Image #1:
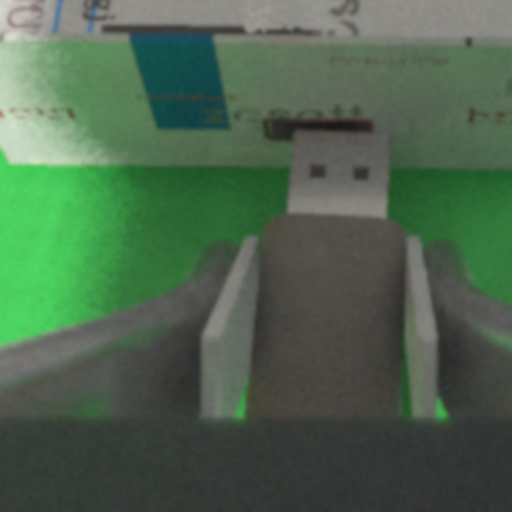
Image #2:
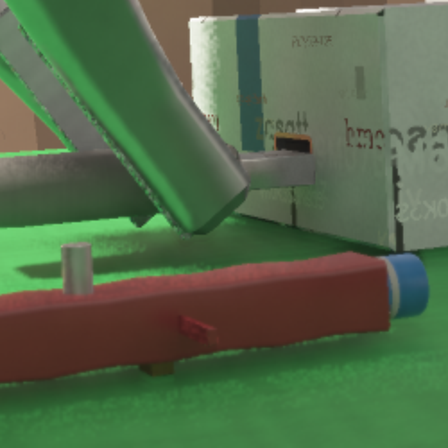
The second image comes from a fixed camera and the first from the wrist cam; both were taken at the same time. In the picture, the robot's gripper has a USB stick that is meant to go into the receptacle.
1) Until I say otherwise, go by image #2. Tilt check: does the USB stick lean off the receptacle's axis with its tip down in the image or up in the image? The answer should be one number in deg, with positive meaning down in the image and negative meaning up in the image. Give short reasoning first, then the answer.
Tip at (300,166)
30 mm back along its center line: (104,183)
If it were straight, that would be at (107,185)
The difference has a component of 1.6 px up in the image
At about 7.07 px/mm, that's 1.6 / 7.07 = 0.2 mm
Its rear end leans asin(0.2 / 30) = 0° that way
Answer: 0
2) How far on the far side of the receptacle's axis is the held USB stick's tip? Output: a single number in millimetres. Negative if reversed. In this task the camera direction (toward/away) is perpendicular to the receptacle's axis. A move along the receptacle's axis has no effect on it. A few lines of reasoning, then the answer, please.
Image #2: tip at (300,166), receptacle at (293,154)
Image #1: tip at (342,138), receptacle at (318,129)
Let g be the gap along the axis, d the offset away from image #2's camera, and s the offset downward in image #2
s ≈ 1.9 mm
In image #2 it looks -0.8 mm out along the axis: 0.91 g + 0.41 d = -0.8
In image #1 it looks 3.1 mm across the axis (right is positive): -0.99 d + 0.14 s = 3.1
Solving: g = 0.4 mm, d = -2.9 mm
Answer: -2.9
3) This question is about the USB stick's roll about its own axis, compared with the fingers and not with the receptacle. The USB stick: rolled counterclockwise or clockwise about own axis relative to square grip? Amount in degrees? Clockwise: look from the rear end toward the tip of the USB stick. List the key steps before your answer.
Across its tip, its midline runs from (299,151) to (300,181)
Square in the fingers, that would run from (299,151) to (300,181)
So it's rolled about 0°
Answer: 0°
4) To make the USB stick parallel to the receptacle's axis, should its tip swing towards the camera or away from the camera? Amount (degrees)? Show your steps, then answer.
If it were straight, the USB stick would be seen about 66° from end-on
It's seen about 68° from end-on
Its rear end leans 68 - 66 = 2° away from the camera, so its tip points towards the camera
Answer: 2° away
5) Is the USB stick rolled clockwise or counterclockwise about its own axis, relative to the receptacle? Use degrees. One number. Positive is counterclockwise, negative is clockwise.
0
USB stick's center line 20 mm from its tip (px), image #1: (331,293)
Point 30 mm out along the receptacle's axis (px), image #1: (309,374)
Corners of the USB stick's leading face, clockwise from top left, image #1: (294,128), (390,132), (390,149), (296,144)
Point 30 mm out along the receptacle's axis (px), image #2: (103,172)
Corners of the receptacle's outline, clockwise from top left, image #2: (276,136), (310,140), (311,173), (277,168)
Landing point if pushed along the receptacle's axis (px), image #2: (302,166)
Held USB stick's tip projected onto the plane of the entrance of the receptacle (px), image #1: (342,135)
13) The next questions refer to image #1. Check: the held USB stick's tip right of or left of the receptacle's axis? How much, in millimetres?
3.1 mm right
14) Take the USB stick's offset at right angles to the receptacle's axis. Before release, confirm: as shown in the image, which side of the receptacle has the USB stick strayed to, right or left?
Right
